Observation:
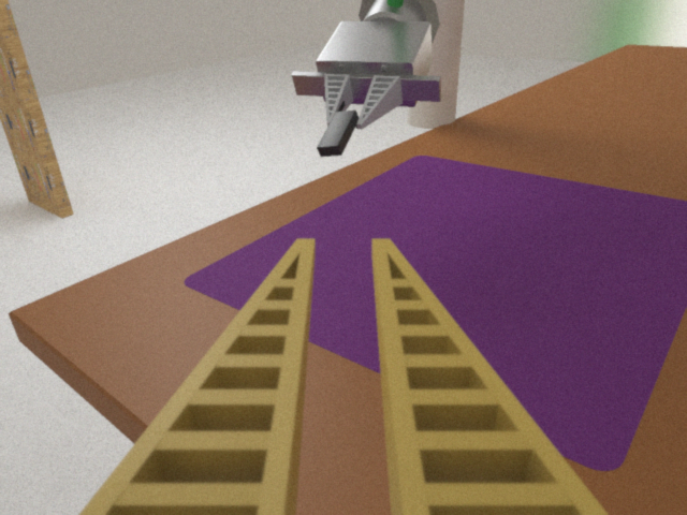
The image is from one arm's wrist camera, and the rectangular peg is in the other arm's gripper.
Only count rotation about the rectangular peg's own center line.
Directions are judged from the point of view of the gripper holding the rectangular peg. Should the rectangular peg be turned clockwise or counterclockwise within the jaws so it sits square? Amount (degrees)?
counterclockwise, 10.3°

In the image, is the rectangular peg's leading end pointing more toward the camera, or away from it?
toward
